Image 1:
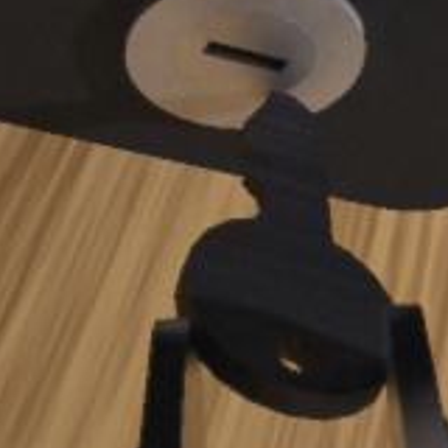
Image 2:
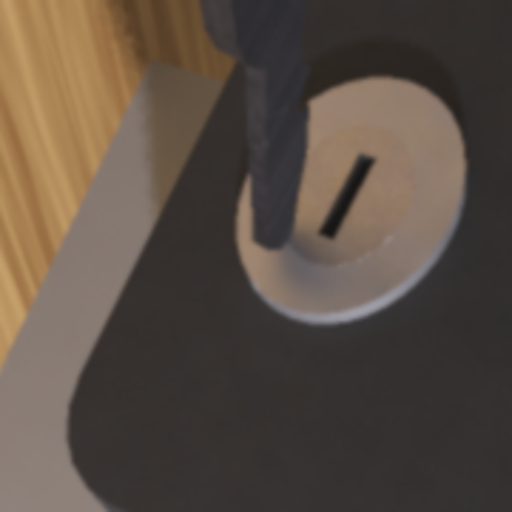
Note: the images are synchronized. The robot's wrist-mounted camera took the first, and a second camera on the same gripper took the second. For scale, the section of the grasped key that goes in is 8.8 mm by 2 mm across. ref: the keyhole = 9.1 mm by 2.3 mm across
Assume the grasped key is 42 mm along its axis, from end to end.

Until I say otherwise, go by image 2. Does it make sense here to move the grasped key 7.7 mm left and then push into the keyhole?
Not yet. That move goes the wrong way. Swing the grasped key's back end 16° left and 7° away from the camera, pivoting on its tip. Roll it 3° clockwise, as seen from its back end. Move the grasped key 7.7 mm right. Then slide it straight in.
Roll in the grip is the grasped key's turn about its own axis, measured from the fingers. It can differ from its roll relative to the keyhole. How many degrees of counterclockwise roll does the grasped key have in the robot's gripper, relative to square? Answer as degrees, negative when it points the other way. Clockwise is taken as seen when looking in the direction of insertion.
-24
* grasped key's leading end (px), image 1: (279, 99)
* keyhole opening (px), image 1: (245, 56)
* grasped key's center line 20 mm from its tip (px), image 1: (285, 224)
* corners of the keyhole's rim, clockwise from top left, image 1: (209, 39), (289, 60), (280, 72), (201, 52)
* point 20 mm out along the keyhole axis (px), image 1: (249, 223)
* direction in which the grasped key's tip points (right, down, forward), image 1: [-0.01, -0.44, 0.90]
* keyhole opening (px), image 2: (346, 196)
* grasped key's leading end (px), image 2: (280, 234)
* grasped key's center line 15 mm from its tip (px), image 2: (279, 97)
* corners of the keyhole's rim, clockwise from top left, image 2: (359, 152), (377, 158), (333, 240), (316, 234)
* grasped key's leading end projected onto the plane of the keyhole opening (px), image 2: (282, 238)
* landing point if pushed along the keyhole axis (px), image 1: (279, 96)
